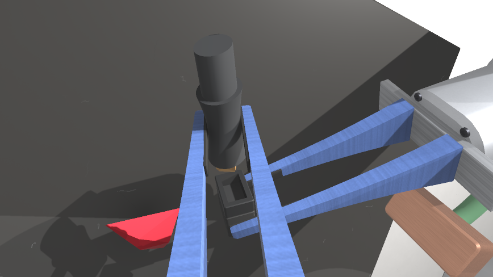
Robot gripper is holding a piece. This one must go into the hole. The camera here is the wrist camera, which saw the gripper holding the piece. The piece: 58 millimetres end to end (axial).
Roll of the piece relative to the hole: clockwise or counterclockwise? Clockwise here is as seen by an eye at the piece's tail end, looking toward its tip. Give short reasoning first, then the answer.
Across its tip, its midline runs from [222, 161] to [237, 161]
Matched to the hole, that would run from [222, 163] to [236, 159]
So it's rolled about 23° clockwise
Answer: clockwise
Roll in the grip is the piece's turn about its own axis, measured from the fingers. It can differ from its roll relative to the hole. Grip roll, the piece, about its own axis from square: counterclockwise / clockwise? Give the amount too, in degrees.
clockwise, 13°
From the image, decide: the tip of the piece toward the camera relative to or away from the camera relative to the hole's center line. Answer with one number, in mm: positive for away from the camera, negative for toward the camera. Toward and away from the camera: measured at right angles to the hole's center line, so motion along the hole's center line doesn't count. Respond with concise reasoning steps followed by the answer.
Tip at [229, 161], hole at [233, 187]
Gap along the axis ≈ 15.7 mm
Pushed straight in, it lands at [232, 184]
Its miss has a component of 2.9 px away from the camera
Scale that way ≈ 1.49 px/mm
Offset = 2.9 / 1.49 = 1.9 mm
Answer: 1.9
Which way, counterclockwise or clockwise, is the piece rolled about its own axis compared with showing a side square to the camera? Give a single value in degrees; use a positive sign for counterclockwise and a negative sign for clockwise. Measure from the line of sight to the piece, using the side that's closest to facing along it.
-15
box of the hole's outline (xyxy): [220, 173, 247, 202]
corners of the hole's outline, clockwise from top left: [220, 177], [238, 173], [247, 197], [228, 202]
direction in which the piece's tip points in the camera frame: [0.08, 0.77, 0.63]
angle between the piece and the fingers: 90°
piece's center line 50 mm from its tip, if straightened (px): [216, 64]
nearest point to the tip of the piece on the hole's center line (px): [230, 164]
